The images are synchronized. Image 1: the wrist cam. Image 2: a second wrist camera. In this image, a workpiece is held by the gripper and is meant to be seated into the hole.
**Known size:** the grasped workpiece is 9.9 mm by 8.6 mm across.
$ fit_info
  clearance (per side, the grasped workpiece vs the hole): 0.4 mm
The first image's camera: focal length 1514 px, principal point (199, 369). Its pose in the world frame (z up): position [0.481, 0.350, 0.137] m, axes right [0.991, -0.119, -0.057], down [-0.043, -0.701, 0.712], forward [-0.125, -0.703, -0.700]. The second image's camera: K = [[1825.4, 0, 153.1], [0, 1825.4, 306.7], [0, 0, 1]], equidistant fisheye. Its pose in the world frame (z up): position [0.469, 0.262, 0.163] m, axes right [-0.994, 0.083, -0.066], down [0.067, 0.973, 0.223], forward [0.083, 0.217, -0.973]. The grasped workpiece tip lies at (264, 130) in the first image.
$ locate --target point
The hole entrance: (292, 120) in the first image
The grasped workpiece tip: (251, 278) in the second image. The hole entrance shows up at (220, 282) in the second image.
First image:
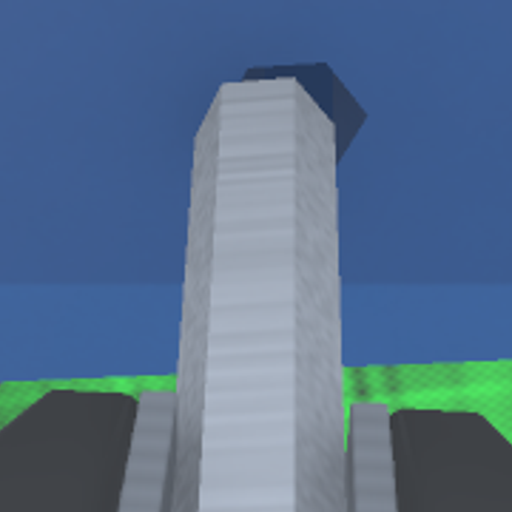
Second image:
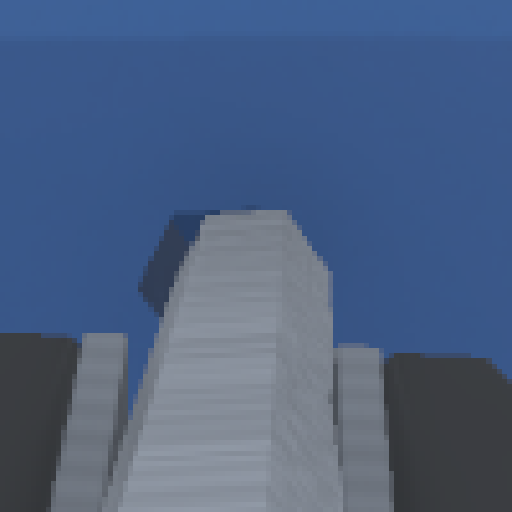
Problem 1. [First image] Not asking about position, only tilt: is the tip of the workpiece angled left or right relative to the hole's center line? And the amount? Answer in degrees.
Left, 0.8 degrees
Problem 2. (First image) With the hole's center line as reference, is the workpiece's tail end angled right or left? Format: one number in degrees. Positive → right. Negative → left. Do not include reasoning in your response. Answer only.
+0.8
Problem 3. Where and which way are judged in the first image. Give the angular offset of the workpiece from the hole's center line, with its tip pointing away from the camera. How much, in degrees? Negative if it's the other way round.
+0.1
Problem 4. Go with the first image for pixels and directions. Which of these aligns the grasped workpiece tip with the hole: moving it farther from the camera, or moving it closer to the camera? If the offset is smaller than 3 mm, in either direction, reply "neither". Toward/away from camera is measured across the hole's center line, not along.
neither
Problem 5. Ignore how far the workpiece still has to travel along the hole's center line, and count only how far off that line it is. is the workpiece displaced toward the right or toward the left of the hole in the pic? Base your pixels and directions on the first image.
toward the left
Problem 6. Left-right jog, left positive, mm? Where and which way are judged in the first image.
-2 mm
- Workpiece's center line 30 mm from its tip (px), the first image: (257, 447)
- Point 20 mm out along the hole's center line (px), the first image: (287, 314)
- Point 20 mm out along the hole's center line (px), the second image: (209, 361)
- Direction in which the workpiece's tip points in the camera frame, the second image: [0.08, -0.22, 0.97]
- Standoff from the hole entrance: 0.001 m
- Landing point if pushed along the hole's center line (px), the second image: (251, 276)
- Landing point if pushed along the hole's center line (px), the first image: (264, 125)
